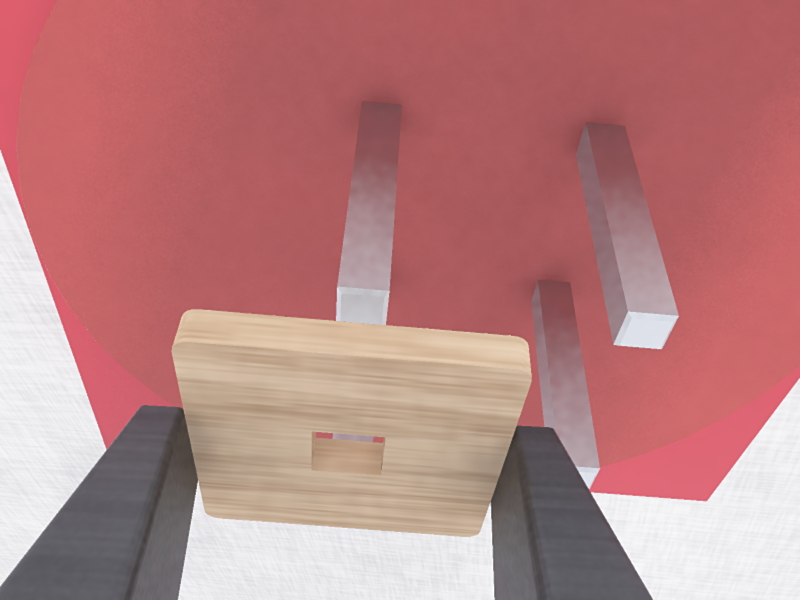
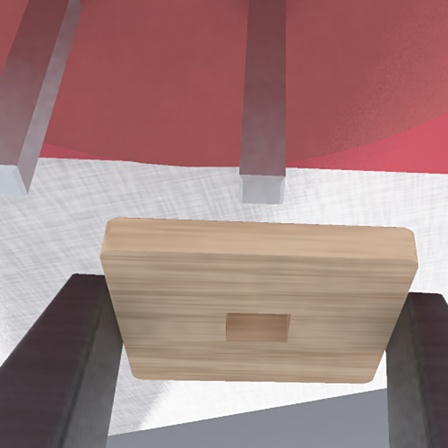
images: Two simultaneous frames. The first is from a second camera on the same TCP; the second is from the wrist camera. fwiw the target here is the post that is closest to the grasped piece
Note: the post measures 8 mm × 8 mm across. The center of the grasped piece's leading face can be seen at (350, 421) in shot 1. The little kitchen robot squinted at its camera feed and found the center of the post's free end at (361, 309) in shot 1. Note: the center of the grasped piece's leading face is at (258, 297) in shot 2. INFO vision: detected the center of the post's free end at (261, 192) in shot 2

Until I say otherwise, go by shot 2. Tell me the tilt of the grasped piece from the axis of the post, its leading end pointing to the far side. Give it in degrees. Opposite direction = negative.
0

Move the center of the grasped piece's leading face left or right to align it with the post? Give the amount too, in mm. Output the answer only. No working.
0 mm

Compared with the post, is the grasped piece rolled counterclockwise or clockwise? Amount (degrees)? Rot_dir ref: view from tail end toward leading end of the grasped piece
0°
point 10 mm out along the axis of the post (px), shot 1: (356, 359)
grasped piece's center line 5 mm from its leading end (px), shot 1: (347, 452)
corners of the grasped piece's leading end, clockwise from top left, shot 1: (180, 305), (531, 335), (477, 506), (212, 486)
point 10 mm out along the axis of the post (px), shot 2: (260, 240)
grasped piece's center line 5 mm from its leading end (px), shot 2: (257, 326)
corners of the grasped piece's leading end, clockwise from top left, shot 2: (104, 215), (417, 226), (369, 355), (137, 351)
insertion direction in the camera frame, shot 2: [-0.02, -0.78, 0.62]
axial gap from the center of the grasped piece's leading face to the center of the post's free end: 21 mm
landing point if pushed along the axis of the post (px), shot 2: (261, 192)
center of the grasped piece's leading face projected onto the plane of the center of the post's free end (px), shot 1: (361, 310)

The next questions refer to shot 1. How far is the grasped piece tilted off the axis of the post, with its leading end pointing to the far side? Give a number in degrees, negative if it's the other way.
0

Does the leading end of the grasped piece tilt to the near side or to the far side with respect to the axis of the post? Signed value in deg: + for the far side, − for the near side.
0
